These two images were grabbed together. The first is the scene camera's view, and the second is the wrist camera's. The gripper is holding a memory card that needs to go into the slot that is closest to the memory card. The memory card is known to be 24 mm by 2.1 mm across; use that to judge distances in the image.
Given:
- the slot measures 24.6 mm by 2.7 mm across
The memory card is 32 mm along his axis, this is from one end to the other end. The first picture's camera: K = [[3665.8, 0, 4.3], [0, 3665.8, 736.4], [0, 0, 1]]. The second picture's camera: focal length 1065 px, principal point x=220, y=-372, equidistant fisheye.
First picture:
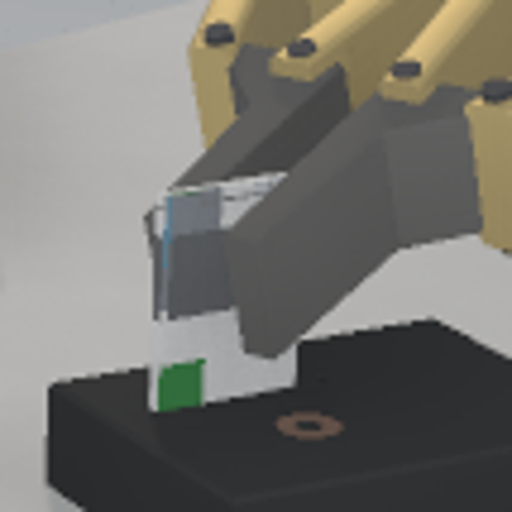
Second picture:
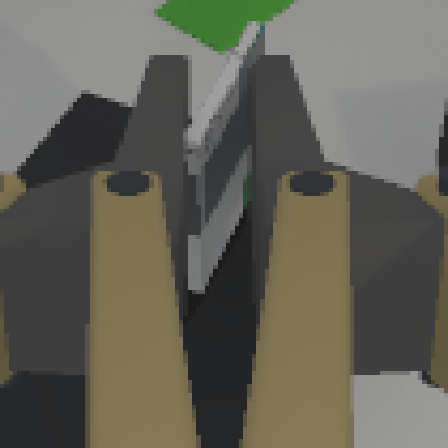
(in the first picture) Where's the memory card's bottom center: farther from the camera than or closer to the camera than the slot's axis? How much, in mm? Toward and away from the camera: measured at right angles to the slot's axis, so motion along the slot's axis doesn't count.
Closer, 3 mm

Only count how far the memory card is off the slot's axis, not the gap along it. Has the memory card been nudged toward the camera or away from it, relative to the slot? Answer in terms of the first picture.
Toward it

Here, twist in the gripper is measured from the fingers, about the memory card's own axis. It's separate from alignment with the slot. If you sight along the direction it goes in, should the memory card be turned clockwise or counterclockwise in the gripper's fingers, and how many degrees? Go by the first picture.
Counterclockwise, 21 degrees

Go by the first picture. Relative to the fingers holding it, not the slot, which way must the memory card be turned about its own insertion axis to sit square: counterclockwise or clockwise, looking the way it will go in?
Counterclockwise

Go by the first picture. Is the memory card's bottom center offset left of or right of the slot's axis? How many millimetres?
Left, 4 mm

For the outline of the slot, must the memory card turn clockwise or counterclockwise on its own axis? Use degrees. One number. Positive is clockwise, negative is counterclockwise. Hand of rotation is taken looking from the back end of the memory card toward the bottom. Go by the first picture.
3

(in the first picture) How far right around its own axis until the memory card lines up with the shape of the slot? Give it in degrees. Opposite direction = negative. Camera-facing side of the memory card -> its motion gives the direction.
-3

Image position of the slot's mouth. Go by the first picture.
x=251, y=391

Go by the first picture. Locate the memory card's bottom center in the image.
x=222, y=397

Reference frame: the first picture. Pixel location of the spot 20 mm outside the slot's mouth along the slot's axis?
x=257, y=259

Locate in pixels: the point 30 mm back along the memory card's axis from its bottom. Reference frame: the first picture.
x=231, y=196

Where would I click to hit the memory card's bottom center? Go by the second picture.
x=225, y=231

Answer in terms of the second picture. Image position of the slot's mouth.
x=214, y=259

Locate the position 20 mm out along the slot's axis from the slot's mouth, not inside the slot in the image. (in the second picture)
x=213, y=169

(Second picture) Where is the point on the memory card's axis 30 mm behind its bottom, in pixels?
x=225, y=89

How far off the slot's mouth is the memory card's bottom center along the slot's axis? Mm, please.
0 mm

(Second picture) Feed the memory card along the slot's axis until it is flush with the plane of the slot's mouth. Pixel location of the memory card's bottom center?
x=225, y=232

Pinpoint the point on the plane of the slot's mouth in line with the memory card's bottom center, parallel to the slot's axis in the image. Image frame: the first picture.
x=222, y=398
